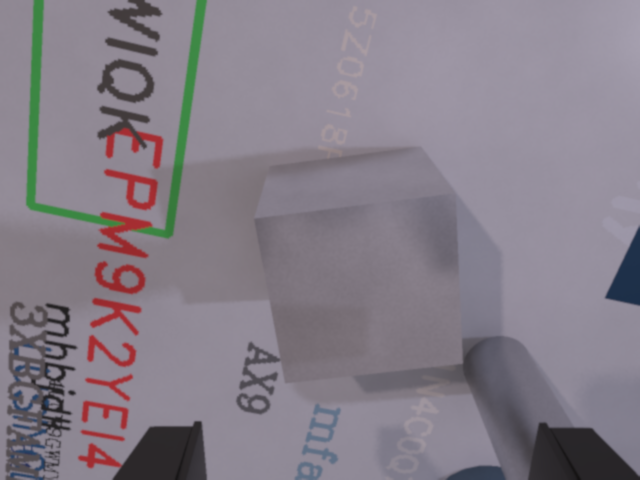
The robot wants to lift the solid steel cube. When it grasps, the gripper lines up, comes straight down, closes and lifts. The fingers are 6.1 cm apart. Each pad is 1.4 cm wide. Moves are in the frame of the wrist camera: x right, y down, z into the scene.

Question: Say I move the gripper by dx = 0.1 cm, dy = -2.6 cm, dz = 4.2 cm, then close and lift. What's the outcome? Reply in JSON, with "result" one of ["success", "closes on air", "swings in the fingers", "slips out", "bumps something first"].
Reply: {"result": "success"}
